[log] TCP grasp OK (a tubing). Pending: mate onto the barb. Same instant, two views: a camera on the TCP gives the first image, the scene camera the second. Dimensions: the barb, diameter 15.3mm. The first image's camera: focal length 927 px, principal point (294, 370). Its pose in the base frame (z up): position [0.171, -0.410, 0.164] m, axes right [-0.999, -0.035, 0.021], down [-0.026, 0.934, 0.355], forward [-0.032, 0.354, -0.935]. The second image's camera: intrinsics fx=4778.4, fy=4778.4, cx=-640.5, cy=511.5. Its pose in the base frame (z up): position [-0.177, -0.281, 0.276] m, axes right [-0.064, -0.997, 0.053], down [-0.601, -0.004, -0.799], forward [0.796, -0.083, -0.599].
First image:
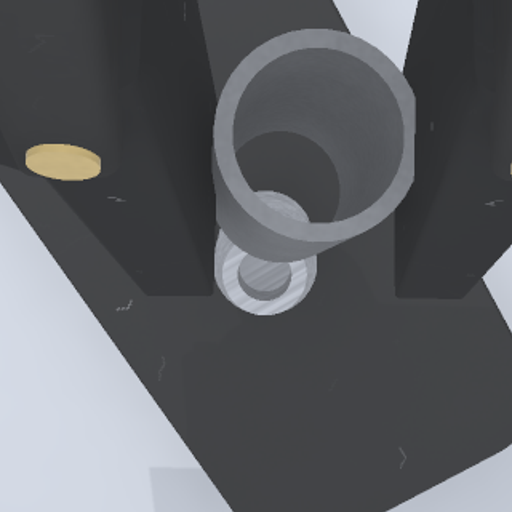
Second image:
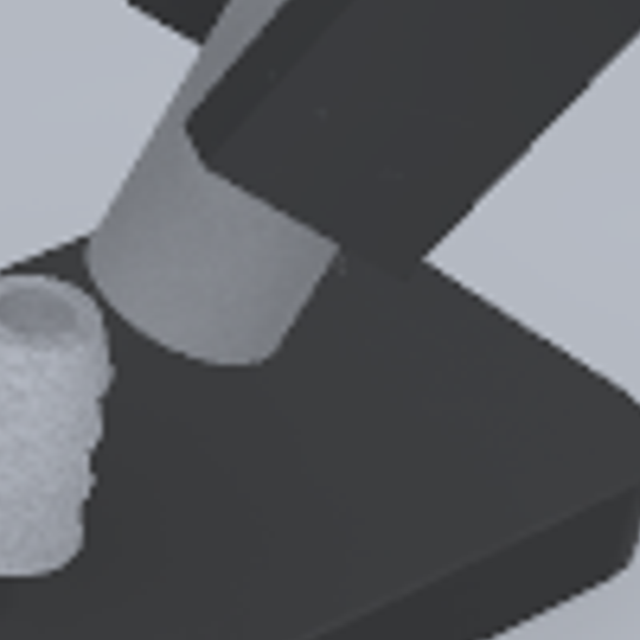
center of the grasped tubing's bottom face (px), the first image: (281, 190)
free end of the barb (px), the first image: (264, 274)
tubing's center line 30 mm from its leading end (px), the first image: (307, 153)
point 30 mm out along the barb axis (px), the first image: (262, 345)
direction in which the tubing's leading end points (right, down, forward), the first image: [-0.10, -0.07, 0.99]
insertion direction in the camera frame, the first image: [-0.02, -0.36, 0.93]
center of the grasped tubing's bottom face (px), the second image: (182, 294)
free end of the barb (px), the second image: (35, 312)
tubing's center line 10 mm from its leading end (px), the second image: (233, 210)
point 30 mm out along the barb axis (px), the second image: (83, 24)
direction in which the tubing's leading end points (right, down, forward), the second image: [-0.35, 0.72, 0.60]
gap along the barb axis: 3.4 mm
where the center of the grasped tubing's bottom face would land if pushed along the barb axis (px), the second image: (176, 326)
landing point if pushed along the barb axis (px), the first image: (281, 186)
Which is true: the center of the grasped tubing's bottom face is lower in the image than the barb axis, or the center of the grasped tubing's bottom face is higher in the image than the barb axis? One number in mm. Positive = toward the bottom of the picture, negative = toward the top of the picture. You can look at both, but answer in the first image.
-12.4
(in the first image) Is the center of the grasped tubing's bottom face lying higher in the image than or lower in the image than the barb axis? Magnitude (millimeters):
higher, 12.4 mm
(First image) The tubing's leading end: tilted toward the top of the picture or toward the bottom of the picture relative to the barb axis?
down
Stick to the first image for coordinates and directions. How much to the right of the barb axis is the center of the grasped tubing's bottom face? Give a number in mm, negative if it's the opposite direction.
+2.4
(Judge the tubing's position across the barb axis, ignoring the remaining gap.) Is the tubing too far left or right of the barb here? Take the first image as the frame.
right
